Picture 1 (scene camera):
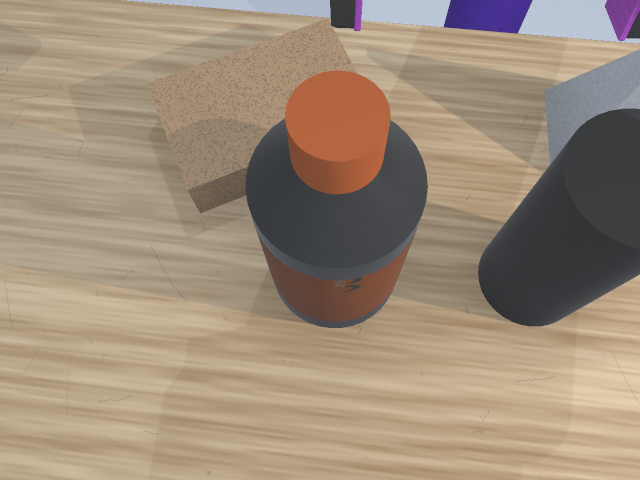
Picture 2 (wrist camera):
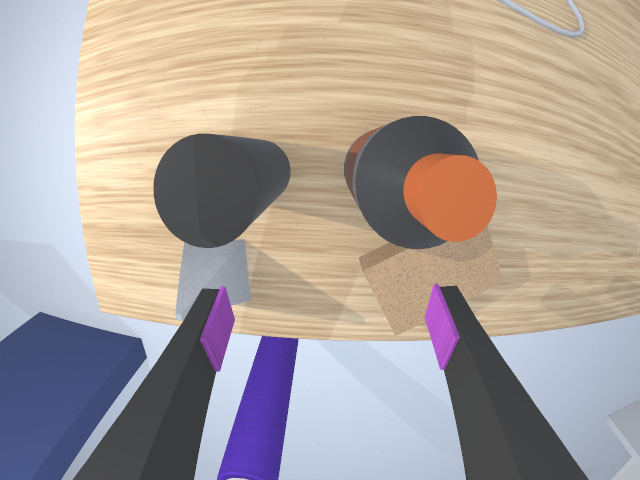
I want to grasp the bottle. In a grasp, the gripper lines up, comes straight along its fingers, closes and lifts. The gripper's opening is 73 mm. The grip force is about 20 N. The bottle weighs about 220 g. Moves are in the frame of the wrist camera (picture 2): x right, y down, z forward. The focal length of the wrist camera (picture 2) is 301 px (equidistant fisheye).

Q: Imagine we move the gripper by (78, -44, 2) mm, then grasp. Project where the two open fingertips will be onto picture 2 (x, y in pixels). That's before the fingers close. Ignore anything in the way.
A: (436, 185) and (569, 193)

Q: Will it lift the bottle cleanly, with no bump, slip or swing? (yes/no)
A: no

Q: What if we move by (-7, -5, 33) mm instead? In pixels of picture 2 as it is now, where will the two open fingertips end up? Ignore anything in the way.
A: (235, 277) and (389, 276)

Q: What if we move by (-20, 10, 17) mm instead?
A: (199, 315) and (367, 318)
